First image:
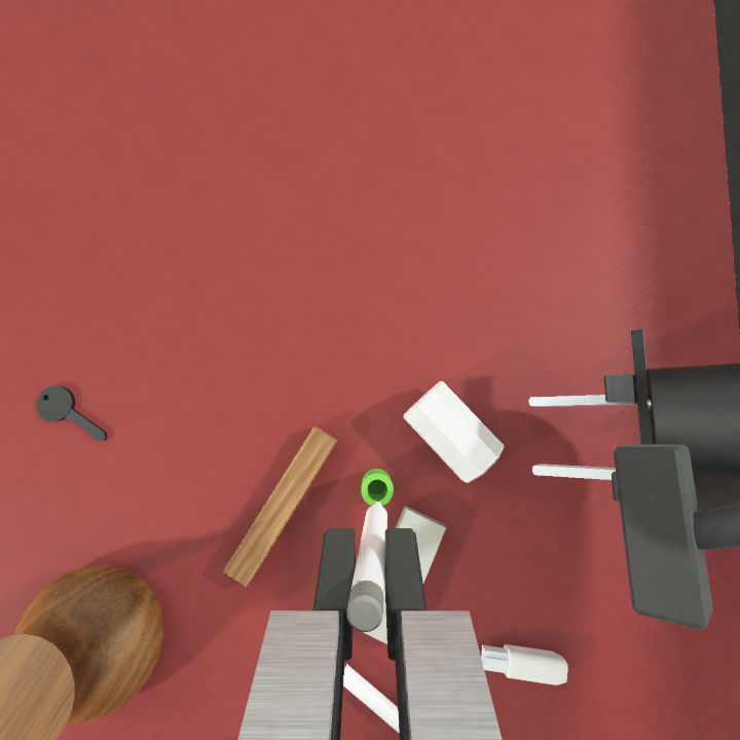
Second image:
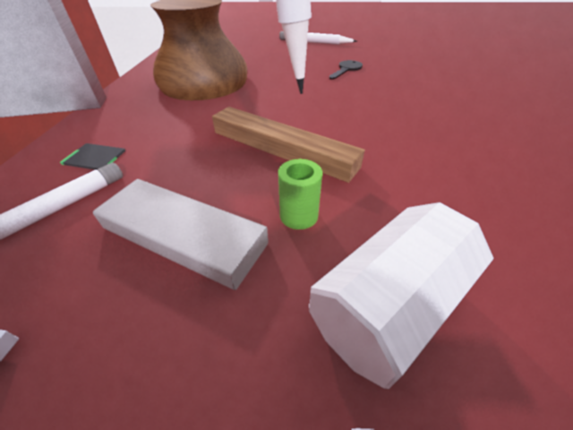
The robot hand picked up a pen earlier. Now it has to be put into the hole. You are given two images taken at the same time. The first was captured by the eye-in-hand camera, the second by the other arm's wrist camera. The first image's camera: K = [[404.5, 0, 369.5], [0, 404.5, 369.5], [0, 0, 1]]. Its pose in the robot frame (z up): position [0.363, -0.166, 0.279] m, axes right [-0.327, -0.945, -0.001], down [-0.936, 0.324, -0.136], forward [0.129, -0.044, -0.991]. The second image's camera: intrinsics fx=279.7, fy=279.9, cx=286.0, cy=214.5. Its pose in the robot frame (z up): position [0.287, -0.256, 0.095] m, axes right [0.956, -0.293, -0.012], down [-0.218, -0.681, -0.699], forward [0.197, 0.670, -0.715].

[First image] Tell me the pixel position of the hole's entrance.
(377, 490)
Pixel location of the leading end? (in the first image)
(378, 501)
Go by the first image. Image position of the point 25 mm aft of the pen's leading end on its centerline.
(376, 517)
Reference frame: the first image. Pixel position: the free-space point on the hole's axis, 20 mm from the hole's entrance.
(377, 495)
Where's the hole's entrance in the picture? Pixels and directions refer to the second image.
(300, 171)
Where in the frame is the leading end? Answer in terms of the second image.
(301, 93)
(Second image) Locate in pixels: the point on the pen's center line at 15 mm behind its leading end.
(297, 48)
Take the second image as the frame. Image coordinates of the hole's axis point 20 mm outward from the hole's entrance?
(301, 132)
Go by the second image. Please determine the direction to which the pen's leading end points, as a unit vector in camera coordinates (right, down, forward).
[0.13, 0.74, 0.67]
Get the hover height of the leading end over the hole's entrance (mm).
35.7
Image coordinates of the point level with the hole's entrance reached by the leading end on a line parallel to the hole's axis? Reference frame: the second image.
(299, 171)
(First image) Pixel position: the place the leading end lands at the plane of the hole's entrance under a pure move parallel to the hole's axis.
(377, 490)
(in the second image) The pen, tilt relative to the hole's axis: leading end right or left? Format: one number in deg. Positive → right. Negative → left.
6.9
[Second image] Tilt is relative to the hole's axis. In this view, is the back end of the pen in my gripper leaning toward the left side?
Yes
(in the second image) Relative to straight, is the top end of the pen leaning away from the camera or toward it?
It leans 3.2 degrees away from the camera.
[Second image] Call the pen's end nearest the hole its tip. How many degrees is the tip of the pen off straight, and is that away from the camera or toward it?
3.2°, toward the camera
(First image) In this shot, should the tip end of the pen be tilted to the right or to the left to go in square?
It should be tilted to the left.
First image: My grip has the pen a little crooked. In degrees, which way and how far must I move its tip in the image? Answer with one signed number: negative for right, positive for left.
3.3°
